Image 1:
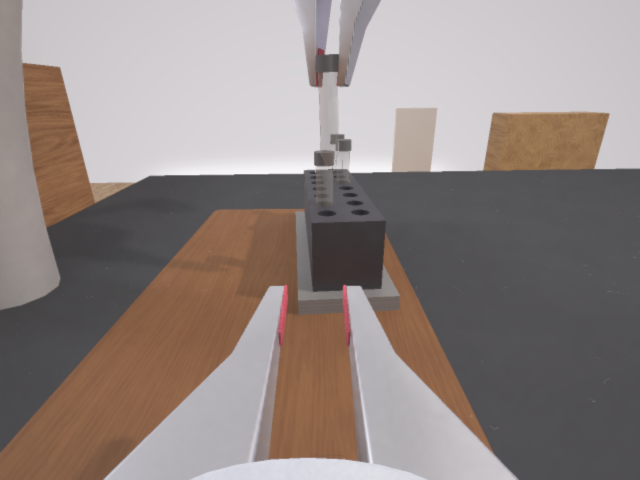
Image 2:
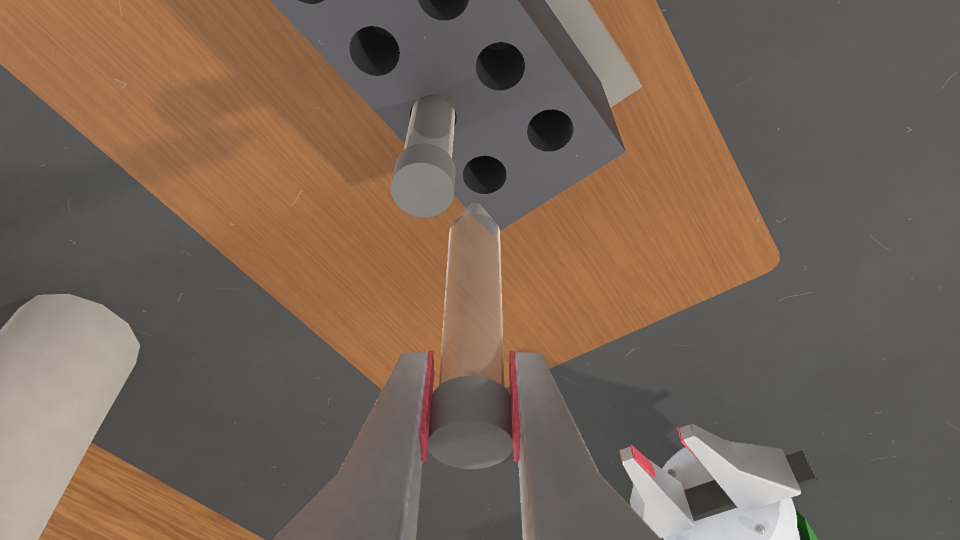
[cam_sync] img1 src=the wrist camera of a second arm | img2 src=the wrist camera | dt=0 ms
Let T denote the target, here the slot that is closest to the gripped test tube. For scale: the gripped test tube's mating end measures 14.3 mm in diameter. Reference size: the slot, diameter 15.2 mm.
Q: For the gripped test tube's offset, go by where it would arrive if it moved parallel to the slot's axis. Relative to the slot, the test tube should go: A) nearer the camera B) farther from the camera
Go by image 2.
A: B
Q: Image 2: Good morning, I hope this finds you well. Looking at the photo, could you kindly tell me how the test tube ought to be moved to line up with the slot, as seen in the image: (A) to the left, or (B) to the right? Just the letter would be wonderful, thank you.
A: B
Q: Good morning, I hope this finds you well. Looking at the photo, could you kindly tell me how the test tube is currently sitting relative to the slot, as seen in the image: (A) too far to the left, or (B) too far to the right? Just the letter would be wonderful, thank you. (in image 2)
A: A
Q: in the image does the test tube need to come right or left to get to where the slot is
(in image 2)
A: right
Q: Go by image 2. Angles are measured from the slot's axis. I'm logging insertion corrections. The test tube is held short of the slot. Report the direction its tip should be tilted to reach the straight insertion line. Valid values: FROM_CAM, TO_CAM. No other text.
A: FROM_CAM
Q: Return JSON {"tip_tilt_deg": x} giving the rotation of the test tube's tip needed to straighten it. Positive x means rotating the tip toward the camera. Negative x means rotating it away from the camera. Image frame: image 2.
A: {"tip_tilt_deg": -3}
